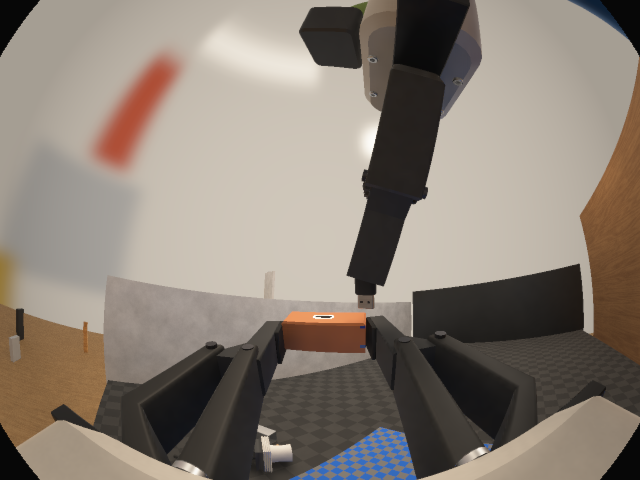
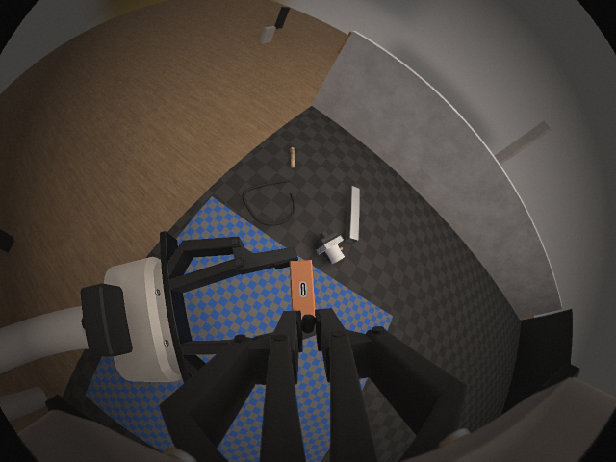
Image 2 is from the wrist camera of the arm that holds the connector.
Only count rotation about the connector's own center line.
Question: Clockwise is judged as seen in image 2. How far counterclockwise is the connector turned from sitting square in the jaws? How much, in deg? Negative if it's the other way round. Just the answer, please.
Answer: -17
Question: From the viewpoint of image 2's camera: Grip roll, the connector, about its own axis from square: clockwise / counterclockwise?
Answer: clockwise
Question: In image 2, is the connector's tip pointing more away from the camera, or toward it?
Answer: away
